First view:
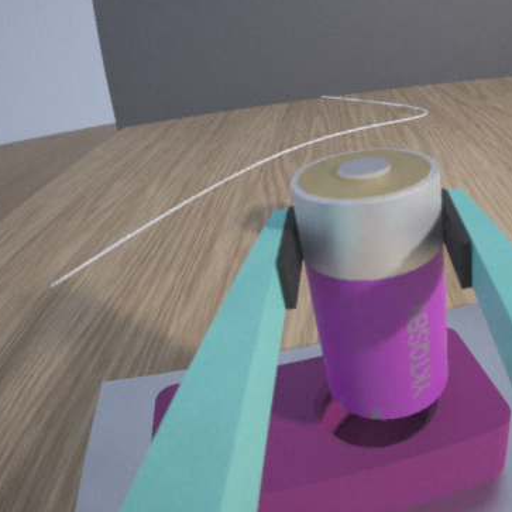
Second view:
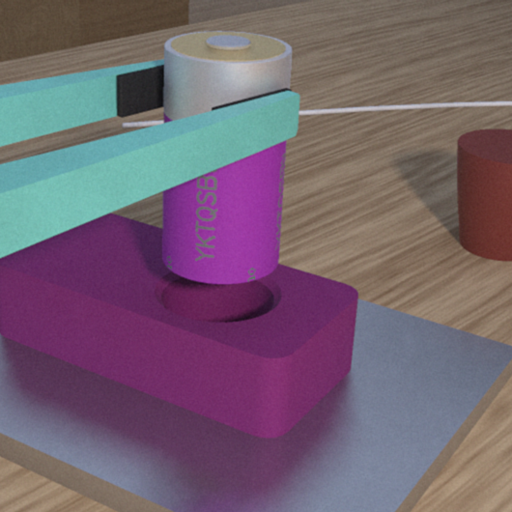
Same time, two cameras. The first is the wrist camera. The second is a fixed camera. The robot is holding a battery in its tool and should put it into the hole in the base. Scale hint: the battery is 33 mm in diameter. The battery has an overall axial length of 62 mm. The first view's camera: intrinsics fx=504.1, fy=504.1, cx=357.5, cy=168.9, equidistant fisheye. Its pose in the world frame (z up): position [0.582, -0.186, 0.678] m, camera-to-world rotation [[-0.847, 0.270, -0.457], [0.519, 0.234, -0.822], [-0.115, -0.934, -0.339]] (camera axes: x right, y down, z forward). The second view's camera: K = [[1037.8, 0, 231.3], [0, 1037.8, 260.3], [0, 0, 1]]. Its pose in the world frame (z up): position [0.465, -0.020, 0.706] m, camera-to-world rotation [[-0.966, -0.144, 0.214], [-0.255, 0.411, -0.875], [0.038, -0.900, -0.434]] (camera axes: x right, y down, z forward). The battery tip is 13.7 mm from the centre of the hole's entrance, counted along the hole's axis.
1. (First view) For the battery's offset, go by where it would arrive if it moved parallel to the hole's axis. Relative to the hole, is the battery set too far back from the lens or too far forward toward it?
Too far forward toward the lens, 4.3 mm.
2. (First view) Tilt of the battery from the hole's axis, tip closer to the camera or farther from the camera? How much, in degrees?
0.0°
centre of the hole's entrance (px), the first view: (375, 400)
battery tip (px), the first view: (388, 376)
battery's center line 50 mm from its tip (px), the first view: (369, 216)
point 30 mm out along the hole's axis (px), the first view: (364, 324)
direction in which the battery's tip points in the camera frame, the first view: [0.11, 0.93, 0.34]
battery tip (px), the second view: (220, 258)
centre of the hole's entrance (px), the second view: (218, 291)
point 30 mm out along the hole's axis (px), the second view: (221, 196)
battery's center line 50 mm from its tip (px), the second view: (226, 86)
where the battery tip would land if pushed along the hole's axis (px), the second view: (218, 301)
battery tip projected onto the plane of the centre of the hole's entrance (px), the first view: (391, 409)
